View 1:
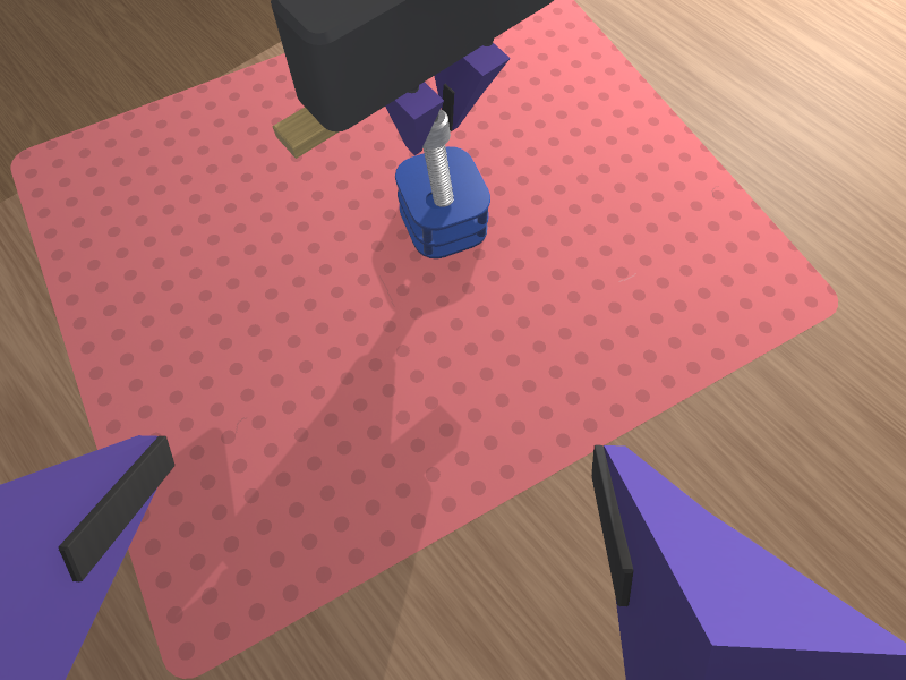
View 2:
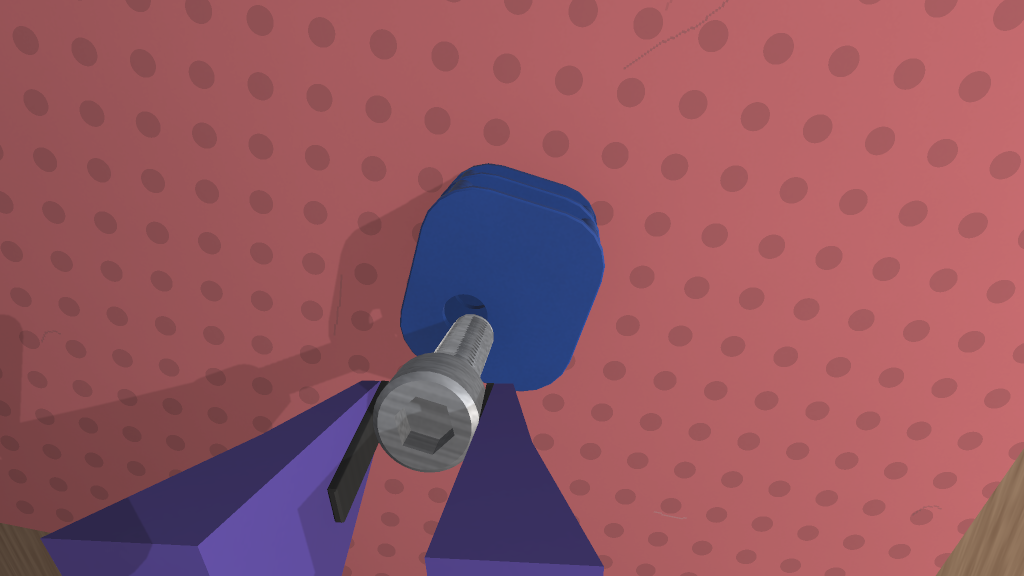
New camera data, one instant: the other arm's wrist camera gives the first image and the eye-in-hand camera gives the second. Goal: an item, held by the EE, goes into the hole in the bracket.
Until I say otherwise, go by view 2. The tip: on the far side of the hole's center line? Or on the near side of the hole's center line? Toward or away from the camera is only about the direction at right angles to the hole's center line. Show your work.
View 2: tip at (472, 335), hole at (465, 315)
View 1: tip at (443, 200), hole at (435, 199)
Let g be the gap along the axis, d the offset away from view 2's camera, and s the offset to the right in view 2
s ≈ 3.0 mm
In view 2 it looks 3.6 mm out along the axis: 0.46 g + 0.89 d - 0.02 s = 3.6
In view 1 it looks -0.3 mm out along the axis: 0.6 g - 0.77 d + 0.24 s = -0.3
Solving: g = 2.2 mm, d = 3.0 mm
Answer: far side

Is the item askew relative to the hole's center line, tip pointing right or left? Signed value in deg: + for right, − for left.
3

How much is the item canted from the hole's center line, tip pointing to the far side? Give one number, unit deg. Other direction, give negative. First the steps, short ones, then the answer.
Tip at (472, 335)
30 mm back along its center line: (446, 384)
If it were straight, that would be at (446, 416)
The difference has a component of 28.0 px to the near side
At about 4.83 px/mm, that's 28.0 / 4.83 = 5.8 mm
Its tail end leans asin(5.8 / 30) = 11° that way, so its tip points to the far side
Answer: 11
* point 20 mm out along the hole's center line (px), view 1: (434, 172)
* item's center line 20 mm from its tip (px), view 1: (437, 167)
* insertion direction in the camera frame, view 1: [0.00, 0.39, 0.92]
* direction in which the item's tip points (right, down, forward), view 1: [0.12, 0.53, 0.84]
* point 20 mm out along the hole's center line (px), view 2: (448, 360)
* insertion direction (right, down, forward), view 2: [0.08, -0.39, 0.92]
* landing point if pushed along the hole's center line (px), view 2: (473, 330)
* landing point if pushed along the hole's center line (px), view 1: (443, 202)

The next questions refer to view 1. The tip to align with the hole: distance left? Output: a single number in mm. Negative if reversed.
3.8

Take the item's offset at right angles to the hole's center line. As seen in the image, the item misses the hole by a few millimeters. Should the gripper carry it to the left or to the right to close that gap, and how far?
To the left, 3.8 mm
